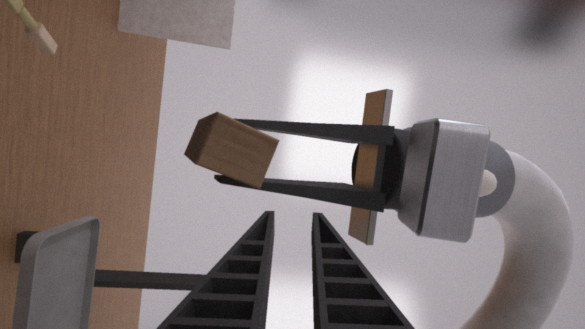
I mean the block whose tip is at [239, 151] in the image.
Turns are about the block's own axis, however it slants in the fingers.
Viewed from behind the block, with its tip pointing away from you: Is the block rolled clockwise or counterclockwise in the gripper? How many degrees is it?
16.4° counterclockwise

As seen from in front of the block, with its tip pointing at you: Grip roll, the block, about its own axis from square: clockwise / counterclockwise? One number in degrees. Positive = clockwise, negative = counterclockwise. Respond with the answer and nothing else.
16.4

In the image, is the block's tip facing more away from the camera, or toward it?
Toward

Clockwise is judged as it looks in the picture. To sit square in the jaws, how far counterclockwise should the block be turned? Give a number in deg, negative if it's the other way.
16.4
